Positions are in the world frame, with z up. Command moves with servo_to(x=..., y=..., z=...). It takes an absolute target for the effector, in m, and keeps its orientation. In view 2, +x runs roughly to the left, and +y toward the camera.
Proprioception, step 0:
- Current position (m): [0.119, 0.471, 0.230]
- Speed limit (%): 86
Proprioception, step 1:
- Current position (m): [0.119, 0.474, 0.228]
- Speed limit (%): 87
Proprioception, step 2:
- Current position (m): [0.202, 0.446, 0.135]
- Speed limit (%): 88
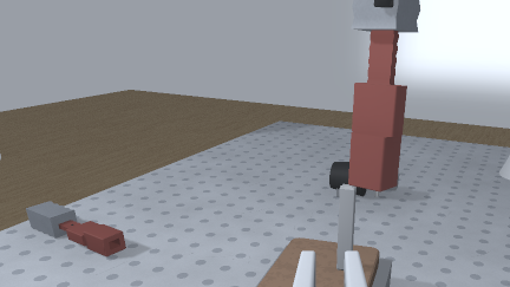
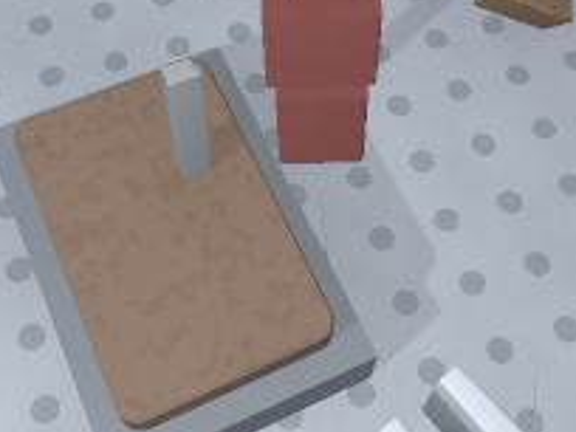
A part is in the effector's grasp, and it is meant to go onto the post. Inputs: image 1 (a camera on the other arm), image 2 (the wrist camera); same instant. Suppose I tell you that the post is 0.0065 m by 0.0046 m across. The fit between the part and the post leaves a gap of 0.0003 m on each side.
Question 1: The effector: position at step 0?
[0.119, 0.471, 0.230]
